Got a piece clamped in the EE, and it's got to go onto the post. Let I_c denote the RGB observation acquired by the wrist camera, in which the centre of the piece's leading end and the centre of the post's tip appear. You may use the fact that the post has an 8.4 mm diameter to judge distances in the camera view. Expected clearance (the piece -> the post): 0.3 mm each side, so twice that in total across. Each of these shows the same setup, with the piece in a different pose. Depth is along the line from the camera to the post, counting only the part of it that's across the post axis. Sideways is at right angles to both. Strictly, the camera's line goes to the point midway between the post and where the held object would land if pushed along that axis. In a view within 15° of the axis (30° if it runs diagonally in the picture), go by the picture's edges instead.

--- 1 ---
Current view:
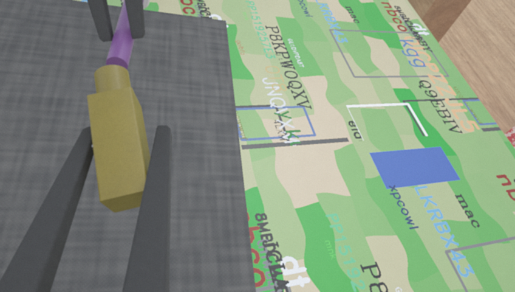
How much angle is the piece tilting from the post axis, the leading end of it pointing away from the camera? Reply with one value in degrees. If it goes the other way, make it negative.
-7.9
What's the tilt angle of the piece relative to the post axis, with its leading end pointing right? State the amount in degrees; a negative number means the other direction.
-18.6
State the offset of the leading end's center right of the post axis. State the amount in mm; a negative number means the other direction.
-1.0
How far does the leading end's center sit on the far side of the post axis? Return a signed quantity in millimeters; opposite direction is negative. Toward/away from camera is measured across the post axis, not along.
-2.1
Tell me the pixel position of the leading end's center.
[111, 74]
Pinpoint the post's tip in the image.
[116, 65]
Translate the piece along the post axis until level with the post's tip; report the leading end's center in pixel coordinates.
[115, 60]

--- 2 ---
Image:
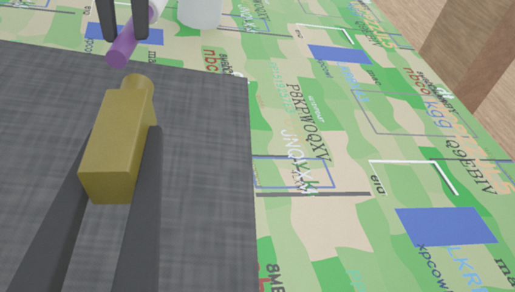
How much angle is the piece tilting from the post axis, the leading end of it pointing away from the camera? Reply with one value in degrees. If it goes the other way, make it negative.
-2.6
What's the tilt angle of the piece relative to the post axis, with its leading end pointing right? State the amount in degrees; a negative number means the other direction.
-6.6
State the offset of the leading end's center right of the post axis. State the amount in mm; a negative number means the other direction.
+12.0
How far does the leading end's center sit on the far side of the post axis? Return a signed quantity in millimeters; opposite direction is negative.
+3.6
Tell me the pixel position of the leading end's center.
[138, 85]
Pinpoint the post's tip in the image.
[115, 59]
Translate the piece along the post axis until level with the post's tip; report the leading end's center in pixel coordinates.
[140, 81]

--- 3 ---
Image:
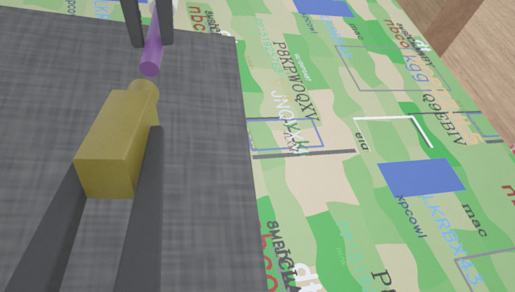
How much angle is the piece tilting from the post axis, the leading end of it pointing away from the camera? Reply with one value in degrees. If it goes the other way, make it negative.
+9.7
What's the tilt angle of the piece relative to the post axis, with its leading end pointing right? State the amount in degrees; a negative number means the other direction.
+6.2
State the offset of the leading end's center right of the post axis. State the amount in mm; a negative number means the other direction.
-0.1
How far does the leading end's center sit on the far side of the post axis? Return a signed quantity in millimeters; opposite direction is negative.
+1.3
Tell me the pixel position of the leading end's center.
[143, 91]
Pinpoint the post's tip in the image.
[149, 69]
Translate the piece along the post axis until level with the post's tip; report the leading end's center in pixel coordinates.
[148, 71]

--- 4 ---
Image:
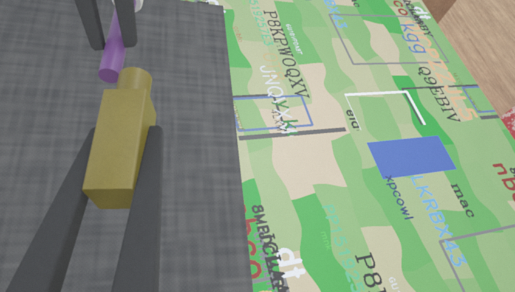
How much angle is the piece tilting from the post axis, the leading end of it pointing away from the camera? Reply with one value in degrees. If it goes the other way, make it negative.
-2.9
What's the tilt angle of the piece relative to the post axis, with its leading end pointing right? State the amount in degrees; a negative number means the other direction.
-0.8
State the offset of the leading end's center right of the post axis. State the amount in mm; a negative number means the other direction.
+9.6
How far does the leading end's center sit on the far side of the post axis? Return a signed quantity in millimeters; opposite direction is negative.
-4.6
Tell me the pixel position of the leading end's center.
[135, 77]
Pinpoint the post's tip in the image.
[109, 76]
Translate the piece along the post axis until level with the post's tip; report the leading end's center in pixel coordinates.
[136, 74]

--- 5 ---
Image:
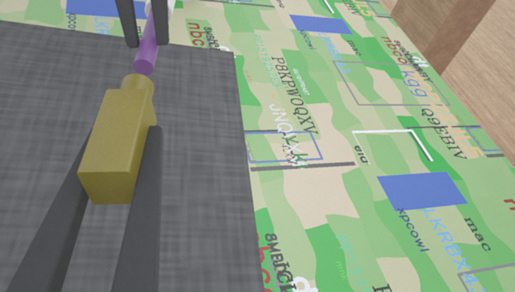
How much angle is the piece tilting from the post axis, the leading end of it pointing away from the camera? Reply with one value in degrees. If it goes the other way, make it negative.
0.0
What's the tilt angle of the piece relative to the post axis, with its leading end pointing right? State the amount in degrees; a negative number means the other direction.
0.0
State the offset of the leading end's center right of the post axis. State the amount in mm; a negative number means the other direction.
0.0
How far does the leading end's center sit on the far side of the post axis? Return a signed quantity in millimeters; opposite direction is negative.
0.0
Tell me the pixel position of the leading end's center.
[138, 85]
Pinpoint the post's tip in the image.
[143, 67]
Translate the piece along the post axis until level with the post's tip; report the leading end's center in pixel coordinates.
[143, 67]
